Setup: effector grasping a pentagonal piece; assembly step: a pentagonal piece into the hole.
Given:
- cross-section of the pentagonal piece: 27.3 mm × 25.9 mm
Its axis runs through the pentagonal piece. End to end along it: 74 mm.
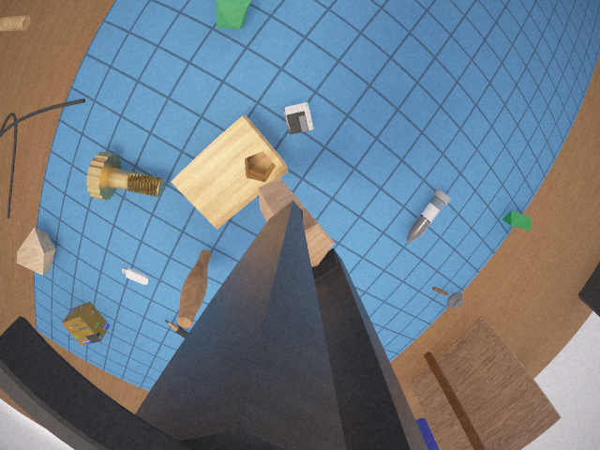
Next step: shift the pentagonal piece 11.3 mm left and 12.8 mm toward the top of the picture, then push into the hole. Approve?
Not yet. Swing the pentagonal piece's back end 12° left and 5° toward the top of the picture, pivoting on its tip. Then make that move, and slide it straight in.
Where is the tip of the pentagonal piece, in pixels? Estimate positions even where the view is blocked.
(274, 195)
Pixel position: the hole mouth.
(258, 167)
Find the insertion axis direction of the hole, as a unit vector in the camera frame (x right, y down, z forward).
[-0.12, -0.42, 0.90]
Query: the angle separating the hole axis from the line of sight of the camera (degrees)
13°
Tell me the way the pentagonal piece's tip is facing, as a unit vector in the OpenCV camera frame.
[-0.33, -0.47, 0.82]
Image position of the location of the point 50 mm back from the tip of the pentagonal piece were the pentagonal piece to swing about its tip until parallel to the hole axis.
(277, 223)
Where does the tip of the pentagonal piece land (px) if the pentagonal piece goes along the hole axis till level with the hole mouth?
(272, 180)
